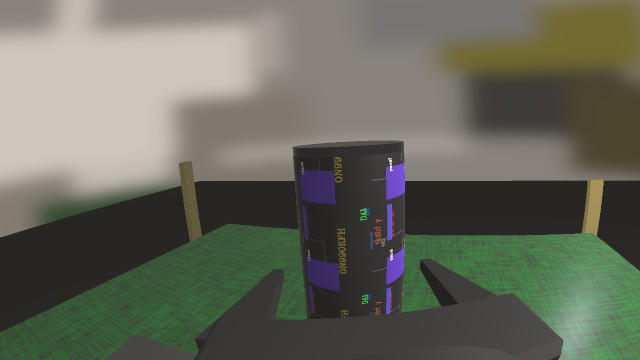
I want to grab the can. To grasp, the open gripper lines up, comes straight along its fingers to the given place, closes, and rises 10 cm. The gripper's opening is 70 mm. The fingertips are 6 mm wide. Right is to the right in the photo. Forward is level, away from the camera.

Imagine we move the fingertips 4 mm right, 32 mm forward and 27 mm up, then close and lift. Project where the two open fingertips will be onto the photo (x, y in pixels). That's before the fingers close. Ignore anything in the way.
[293, 206] and [411, 199]

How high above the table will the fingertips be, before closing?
88 mm

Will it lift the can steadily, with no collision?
Yes.

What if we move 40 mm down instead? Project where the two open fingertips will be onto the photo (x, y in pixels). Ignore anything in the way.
[291, 334] and [415, 325]

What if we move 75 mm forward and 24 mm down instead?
[297, 257] and [389, 251]

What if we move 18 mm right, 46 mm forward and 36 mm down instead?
[323, 288] and [422, 279]

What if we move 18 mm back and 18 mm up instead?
[275, 254] and [434, 243]

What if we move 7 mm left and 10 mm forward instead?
[273, 265] and [402, 257]

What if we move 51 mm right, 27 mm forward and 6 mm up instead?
[374, 238] and [481, 228]

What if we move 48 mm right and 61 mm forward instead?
[362, 229] and [455, 221]

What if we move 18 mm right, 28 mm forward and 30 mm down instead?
[322, 294] and [431, 284]
